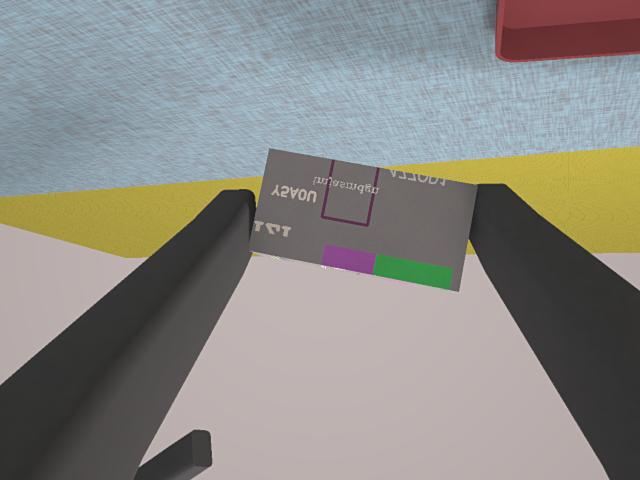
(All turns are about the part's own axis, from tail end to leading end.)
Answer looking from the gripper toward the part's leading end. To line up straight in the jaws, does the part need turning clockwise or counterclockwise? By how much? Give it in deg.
Counterclockwise, 12°

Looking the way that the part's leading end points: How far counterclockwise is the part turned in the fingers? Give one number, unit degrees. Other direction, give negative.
-12
